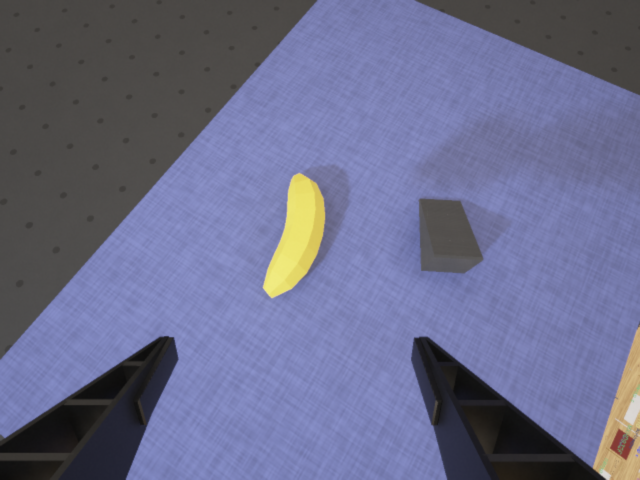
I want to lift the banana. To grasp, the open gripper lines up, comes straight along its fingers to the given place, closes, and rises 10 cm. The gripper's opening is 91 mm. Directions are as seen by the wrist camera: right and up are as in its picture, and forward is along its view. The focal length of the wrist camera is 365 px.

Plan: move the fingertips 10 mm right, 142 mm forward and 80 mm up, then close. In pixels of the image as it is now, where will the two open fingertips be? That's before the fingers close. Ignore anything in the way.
(261, 190) and (378, 191)

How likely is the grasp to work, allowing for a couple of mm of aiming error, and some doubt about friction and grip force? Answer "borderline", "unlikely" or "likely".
likely

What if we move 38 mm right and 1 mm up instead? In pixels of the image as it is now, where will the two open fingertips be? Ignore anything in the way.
(276, 345) and (511, 345)

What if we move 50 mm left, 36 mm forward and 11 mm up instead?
(101, 302) and (289, 303)
